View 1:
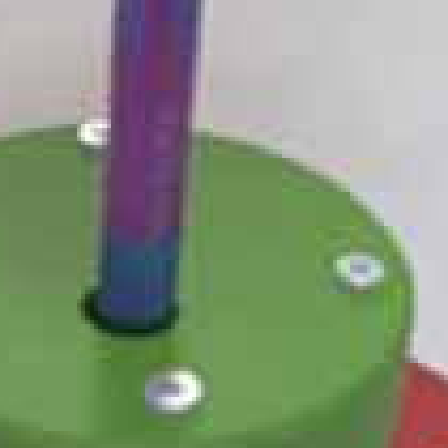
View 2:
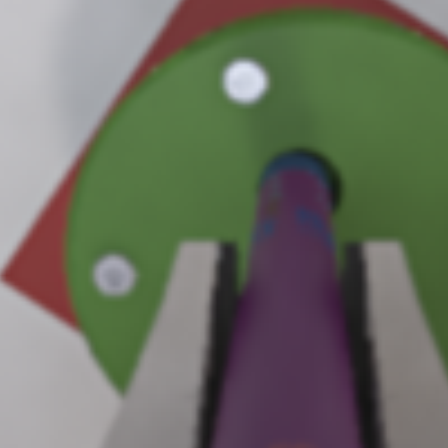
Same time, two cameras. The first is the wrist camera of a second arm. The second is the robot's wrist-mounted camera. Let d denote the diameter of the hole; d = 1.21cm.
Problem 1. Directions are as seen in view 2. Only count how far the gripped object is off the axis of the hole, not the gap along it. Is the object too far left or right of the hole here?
left
